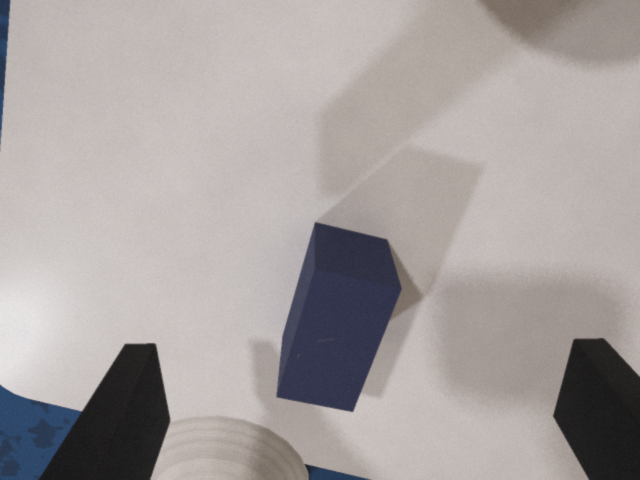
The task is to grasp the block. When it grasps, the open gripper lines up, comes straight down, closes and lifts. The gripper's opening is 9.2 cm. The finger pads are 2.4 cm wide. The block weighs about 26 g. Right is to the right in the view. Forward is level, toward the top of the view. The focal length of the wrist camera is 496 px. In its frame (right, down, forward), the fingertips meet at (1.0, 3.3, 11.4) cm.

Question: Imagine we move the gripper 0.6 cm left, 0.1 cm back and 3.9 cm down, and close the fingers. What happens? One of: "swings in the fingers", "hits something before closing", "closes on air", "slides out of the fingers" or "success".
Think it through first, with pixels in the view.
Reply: Open fingertips: (178, 294) and (482, 291)
Their height above the table: 0.9 cm
Way in: clear.
The fingers overlap it by 2.0 cm from their tips.
Width at the pads: 2.8 cm
Once gripped, the pads press on it head-on.
Weight: about 26 g
Center of mass: (333, 315), 0.5 cm horizontally from the middle of where it's gripped
The pads can hold that.
Answer: success

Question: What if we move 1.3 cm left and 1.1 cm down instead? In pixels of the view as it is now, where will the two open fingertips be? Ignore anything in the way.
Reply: (124, 352) and (490, 348)

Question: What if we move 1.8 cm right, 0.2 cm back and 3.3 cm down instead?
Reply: (256, 309) and (571, 306)

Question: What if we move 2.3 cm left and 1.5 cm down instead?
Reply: (90, 343) and (446, 339)

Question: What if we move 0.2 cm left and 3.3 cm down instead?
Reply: (189, 304) and (505, 300)

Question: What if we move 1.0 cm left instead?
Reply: (118, 384) and (517, 380)
